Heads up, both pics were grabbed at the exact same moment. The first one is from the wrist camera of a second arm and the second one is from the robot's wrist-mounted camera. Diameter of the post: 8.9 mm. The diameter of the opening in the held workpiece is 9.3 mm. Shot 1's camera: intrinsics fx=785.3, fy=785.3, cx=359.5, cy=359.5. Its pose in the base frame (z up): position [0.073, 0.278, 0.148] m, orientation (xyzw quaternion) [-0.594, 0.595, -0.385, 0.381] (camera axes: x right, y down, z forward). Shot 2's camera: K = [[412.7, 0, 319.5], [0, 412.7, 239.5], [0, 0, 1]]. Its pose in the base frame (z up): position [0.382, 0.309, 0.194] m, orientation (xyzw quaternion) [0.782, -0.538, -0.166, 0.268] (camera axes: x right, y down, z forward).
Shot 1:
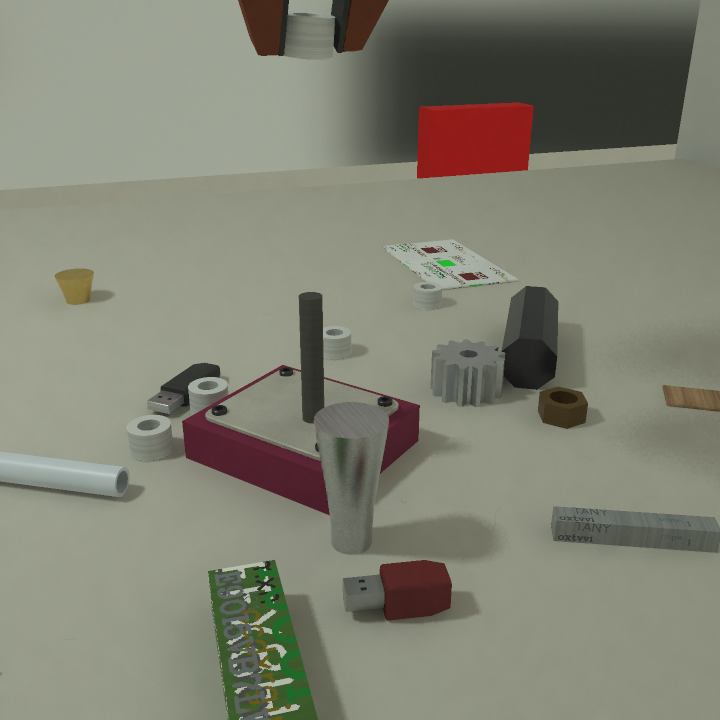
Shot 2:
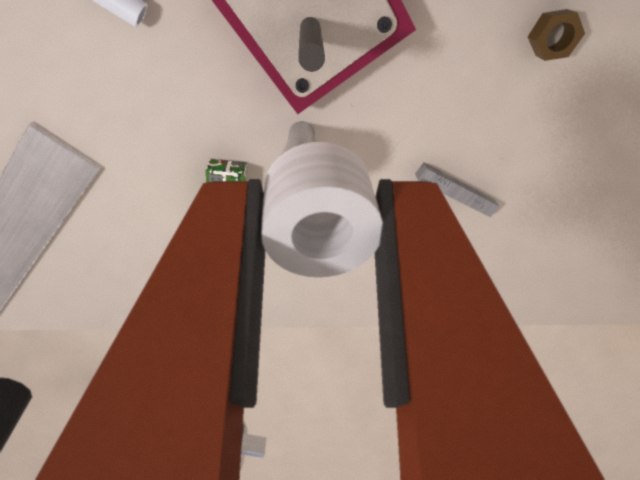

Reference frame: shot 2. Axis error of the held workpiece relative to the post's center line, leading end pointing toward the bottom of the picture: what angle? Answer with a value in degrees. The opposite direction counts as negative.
-6
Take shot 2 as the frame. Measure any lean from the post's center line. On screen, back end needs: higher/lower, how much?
Higher, 6°
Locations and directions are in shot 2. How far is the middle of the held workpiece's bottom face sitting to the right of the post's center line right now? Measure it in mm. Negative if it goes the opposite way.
-0.1
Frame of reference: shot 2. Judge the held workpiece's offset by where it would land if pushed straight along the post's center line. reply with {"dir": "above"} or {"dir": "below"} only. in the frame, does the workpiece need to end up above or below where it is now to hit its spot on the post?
{"dir": "above"}
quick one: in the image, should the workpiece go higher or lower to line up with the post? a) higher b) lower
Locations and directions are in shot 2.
a
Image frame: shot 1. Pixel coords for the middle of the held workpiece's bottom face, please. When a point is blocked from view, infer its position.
x=305, y=55
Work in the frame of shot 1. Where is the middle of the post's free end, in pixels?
x=310, y=295
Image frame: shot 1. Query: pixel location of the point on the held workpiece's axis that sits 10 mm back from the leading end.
x=307, y=22
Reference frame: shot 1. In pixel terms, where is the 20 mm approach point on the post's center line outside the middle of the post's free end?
x=309, y=243
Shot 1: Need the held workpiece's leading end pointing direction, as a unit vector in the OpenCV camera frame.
[-0.08, 0.87, 0.48]
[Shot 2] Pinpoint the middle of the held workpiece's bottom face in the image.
x=317, y=188
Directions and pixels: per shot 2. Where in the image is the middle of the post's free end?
x=311, y=57
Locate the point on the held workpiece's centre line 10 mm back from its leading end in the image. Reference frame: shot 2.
x=321, y=226
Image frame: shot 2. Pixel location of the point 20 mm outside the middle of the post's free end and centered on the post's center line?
x=312, y=74
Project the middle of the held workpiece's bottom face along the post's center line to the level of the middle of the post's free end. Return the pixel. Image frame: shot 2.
x=311, y=62
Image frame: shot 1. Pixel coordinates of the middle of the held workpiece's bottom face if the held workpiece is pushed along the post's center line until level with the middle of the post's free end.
x=311, y=297
